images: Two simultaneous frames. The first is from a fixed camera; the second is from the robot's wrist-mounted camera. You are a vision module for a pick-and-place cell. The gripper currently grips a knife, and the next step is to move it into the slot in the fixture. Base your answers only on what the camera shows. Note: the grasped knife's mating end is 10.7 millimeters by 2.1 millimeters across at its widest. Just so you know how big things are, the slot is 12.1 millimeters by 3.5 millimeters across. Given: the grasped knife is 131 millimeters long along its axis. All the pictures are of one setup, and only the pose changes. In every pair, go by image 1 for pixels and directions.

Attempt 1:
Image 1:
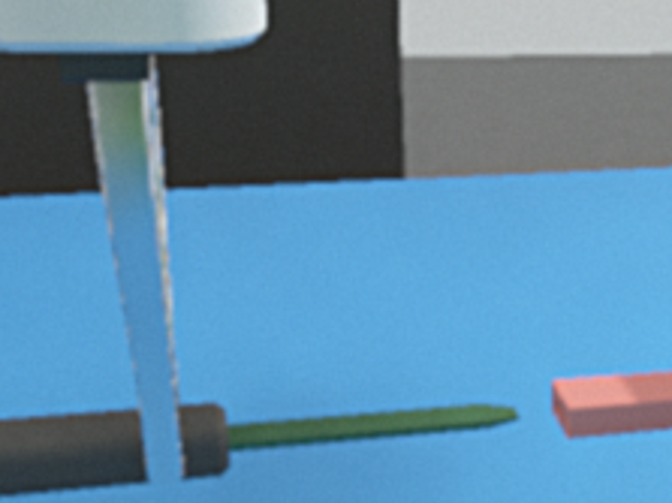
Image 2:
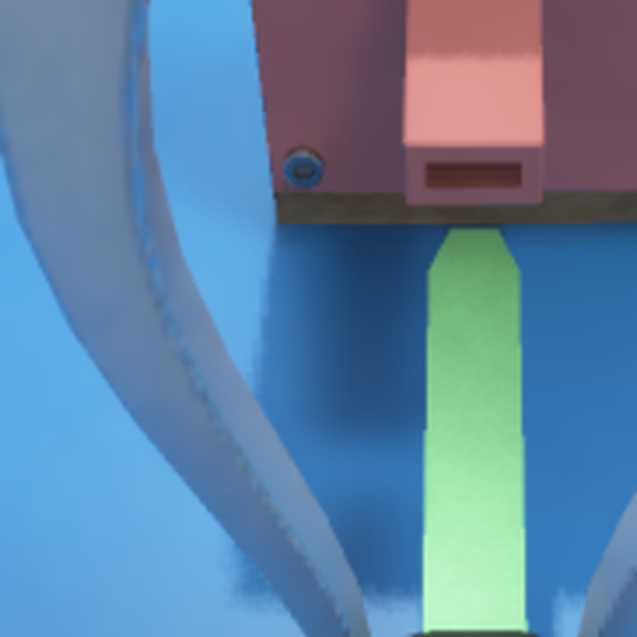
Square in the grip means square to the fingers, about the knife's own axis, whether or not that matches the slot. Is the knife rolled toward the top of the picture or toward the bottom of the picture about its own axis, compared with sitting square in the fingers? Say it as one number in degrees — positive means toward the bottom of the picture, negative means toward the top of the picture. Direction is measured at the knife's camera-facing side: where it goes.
0.0

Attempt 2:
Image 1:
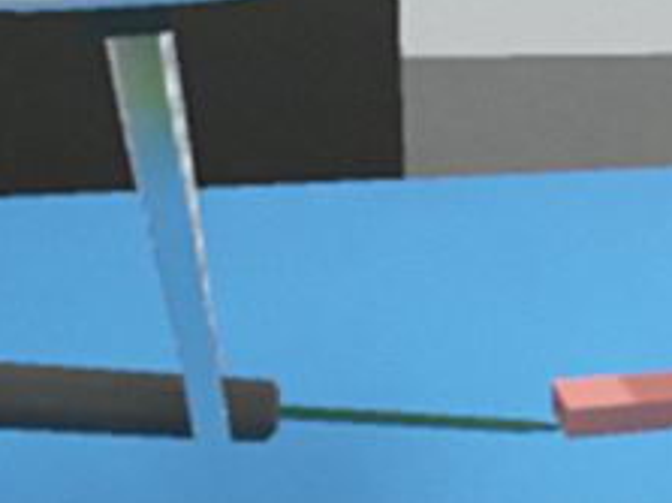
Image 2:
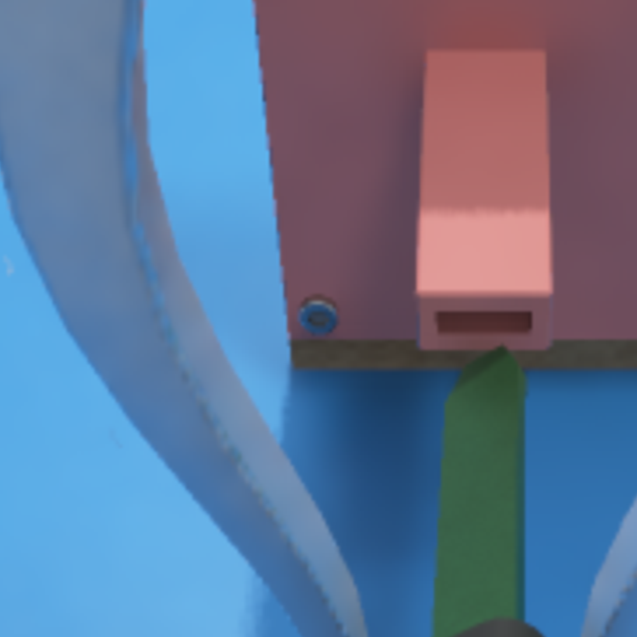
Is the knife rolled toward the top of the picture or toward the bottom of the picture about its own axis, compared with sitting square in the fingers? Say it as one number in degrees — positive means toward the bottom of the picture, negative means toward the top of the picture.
-31.1

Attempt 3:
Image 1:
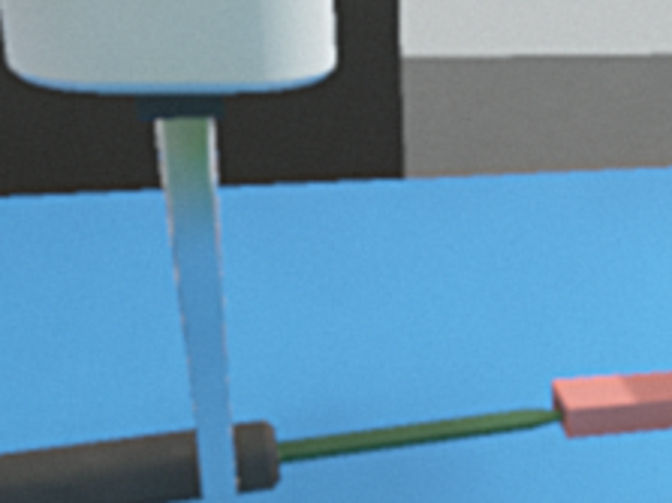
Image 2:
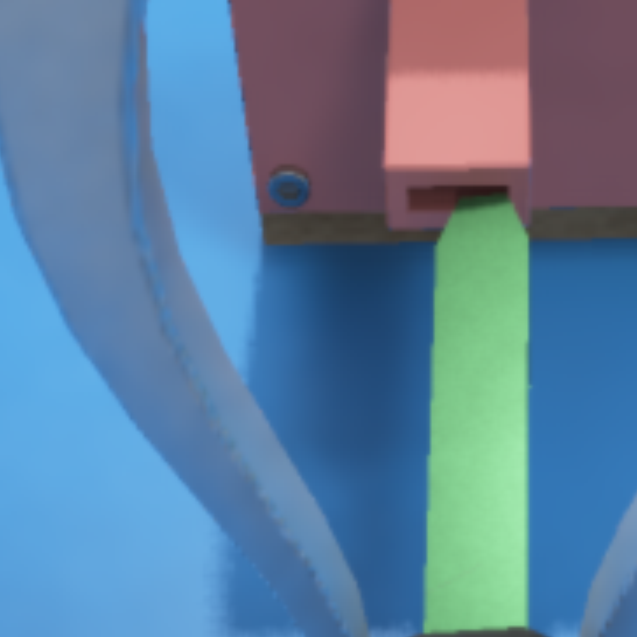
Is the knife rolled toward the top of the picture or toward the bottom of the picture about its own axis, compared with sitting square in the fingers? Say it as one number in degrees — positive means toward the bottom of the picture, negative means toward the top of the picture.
-7.1

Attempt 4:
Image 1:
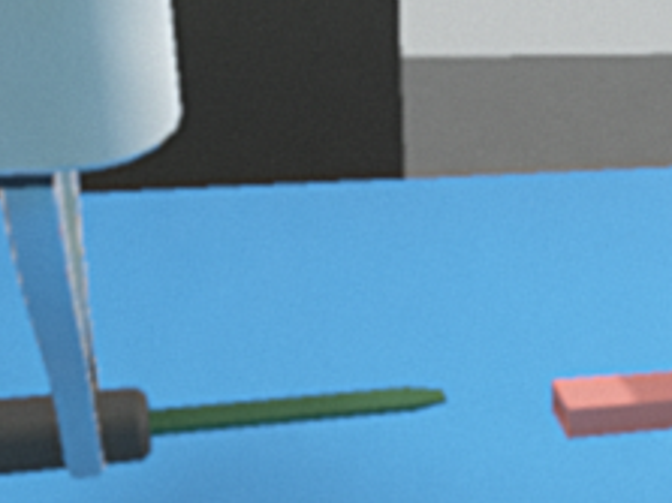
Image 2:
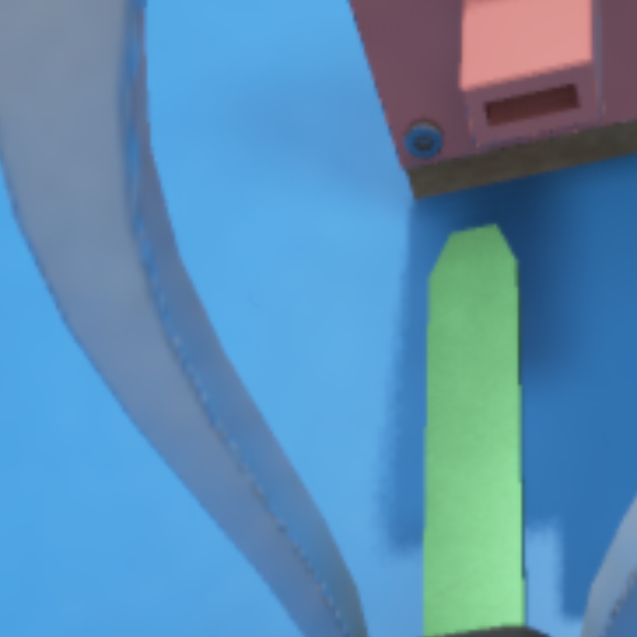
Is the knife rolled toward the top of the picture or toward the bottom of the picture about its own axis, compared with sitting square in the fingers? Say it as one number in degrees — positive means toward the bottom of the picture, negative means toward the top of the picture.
-13.0
